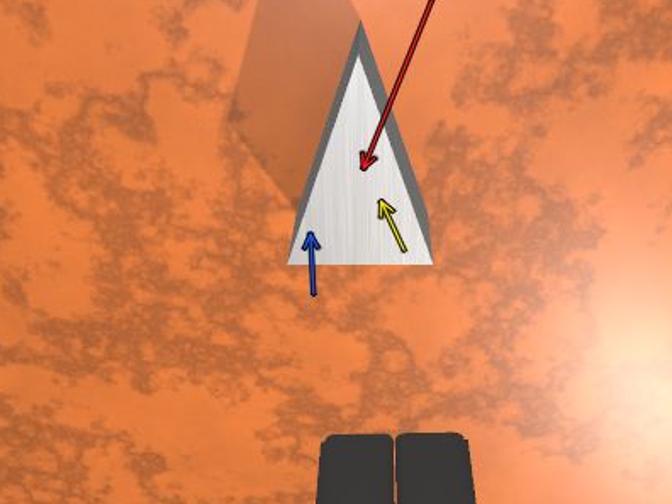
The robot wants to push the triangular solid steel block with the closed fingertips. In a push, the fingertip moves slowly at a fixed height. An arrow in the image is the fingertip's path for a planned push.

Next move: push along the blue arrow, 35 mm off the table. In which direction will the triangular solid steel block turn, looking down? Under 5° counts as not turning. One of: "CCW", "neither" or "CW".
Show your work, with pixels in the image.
The push goes from (313, 294) to (310, 234).
In the image, it goes mostly up.
The center of mass is at (360, 177). Projected to the push's height, it's at (359, 195).
The push's line passes left of the center of mass.
Pushing up, left of the center of mass, turns it clockwise.
Answer: CW
